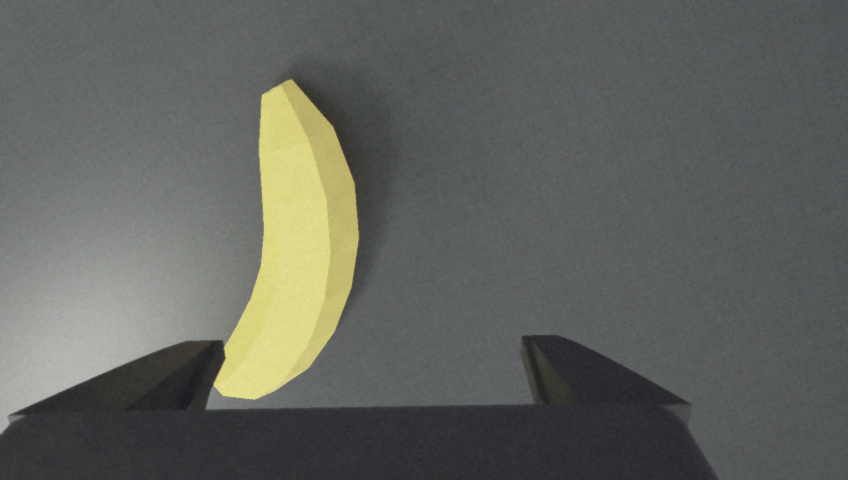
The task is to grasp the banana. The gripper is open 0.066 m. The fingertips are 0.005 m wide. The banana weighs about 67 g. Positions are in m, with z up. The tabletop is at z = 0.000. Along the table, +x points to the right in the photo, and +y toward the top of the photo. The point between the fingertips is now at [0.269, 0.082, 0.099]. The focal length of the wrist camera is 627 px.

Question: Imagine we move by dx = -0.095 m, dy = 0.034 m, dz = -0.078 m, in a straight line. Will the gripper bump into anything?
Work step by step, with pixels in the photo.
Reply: Path of the gripper's tip: [373, 346] to [81, 118]
Height above the table: 0.099 m to 0.021 m
Nothing is in the way.
Answer: No.

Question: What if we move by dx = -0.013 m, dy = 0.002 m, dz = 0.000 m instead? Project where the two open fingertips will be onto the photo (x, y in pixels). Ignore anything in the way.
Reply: [165, 340] and [463, 335]

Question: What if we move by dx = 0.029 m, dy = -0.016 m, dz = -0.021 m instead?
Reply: [363, 355] and [612, 351]

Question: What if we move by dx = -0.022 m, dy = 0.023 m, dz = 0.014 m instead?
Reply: [68, 288] and [422, 283]

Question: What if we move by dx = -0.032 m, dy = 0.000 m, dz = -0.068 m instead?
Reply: [184, 232] and [389, 229]
